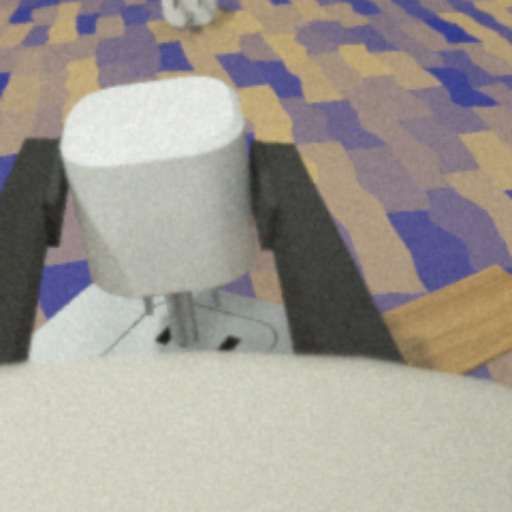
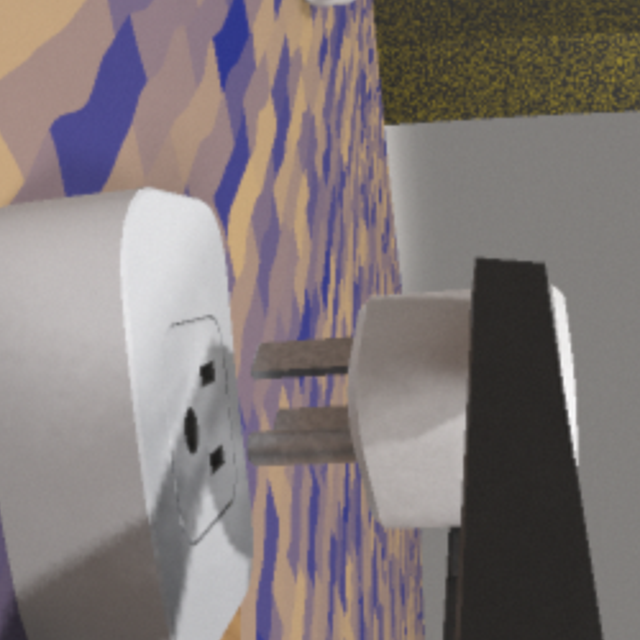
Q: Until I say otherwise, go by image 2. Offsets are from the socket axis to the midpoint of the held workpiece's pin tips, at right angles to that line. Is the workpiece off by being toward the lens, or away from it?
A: Away from the lens, 1.1 mm.

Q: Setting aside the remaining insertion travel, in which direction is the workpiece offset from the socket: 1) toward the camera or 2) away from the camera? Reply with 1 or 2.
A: 2

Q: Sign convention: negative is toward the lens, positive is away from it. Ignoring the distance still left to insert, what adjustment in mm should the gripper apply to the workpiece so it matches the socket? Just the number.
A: -1.1

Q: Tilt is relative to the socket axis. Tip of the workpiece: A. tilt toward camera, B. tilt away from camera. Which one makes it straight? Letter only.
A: A

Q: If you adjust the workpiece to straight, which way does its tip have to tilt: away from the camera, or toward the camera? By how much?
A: Toward the camera, 4 degrees

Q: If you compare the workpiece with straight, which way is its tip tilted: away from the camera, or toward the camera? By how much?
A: Away from the camera, 4 degrees
